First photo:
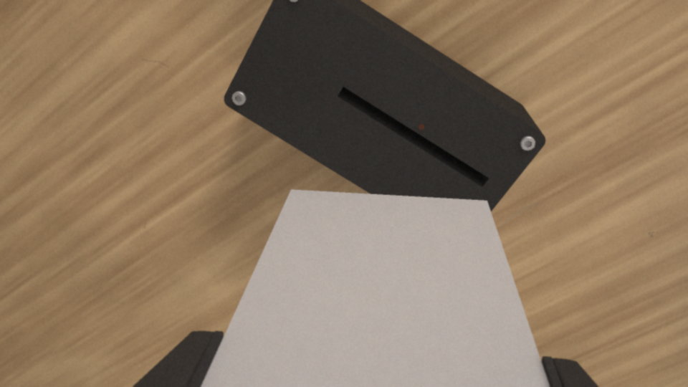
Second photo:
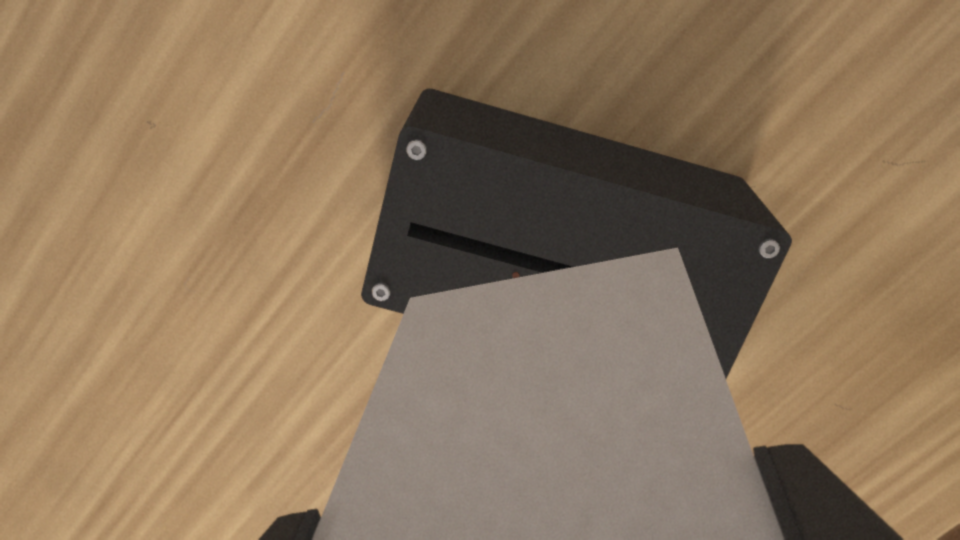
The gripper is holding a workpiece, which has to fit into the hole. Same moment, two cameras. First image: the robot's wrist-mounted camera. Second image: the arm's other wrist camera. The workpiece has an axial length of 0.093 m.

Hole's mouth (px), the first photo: (413, 137)
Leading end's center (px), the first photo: (387, 198)
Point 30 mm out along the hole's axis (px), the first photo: (412, 163)
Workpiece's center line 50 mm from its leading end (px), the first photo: (382, 282)
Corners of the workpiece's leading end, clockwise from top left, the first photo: (292, 189), (486, 200), (485, 207), (292, 196)
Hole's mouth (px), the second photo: (520, 259)
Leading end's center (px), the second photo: (540, 277)
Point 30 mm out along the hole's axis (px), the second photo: (521, 309)
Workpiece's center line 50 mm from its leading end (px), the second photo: (534, 395)
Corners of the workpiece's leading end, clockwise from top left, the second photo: (411, 297), (676, 247), (678, 257), (414, 306)
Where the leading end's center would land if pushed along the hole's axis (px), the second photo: (537, 221)
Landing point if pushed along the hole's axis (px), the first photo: (393, 162)
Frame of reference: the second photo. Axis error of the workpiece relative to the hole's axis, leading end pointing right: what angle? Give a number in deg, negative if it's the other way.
3
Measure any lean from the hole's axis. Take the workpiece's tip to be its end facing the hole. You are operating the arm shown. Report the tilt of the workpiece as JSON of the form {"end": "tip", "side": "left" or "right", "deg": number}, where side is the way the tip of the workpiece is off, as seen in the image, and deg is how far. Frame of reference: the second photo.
{"end": "tip", "side": "right", "deg": 3}
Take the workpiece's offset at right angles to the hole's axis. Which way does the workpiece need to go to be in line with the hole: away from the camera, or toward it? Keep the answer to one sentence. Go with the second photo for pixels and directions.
It needs to go away from the camera.
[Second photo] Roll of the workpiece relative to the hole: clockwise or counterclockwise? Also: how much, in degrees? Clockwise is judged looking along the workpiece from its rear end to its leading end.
Counterclockwise, 29°
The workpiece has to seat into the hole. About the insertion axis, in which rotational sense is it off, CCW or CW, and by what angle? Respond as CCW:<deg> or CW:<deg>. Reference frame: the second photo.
CCW:29
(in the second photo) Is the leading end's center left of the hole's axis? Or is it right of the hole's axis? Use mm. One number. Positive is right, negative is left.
4.9
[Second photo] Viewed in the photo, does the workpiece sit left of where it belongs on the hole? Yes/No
No
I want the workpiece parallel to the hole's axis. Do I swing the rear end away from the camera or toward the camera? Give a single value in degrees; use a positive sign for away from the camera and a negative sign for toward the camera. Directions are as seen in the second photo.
1
